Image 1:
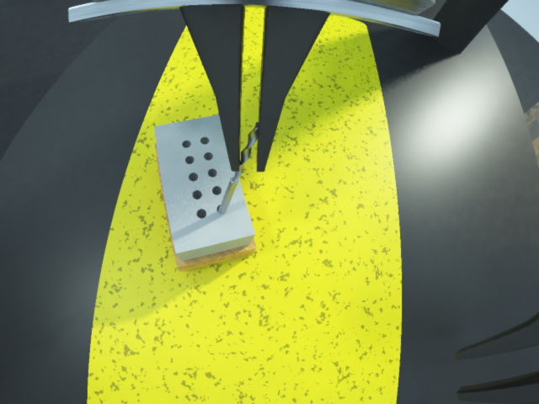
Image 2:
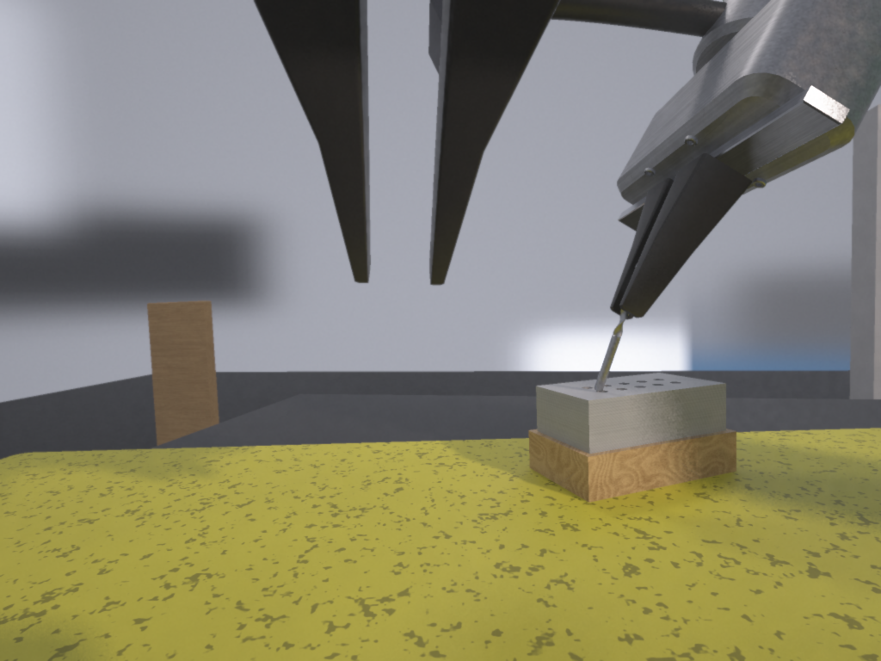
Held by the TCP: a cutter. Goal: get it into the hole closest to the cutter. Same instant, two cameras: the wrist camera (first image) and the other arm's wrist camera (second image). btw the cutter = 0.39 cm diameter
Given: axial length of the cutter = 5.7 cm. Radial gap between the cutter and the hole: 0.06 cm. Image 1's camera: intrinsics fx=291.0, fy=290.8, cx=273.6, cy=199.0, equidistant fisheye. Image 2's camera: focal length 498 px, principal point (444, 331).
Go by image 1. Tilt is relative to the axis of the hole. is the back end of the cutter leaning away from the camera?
yes
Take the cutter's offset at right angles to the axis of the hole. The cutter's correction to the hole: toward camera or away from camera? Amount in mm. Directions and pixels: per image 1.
Away from camera, 1.9 mm.
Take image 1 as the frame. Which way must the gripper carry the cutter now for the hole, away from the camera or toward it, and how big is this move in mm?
Away from the camera, 1.9 mm.
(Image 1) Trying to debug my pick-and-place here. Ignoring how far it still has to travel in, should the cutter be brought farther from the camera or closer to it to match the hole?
Farther
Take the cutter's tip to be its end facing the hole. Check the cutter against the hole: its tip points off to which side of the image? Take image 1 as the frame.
Left
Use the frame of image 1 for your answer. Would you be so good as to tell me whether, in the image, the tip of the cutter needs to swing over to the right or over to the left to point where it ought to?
It needs to swing 10° over to the right.
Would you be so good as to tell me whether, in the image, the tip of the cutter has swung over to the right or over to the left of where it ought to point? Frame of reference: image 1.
It has swung 10° over to the left.
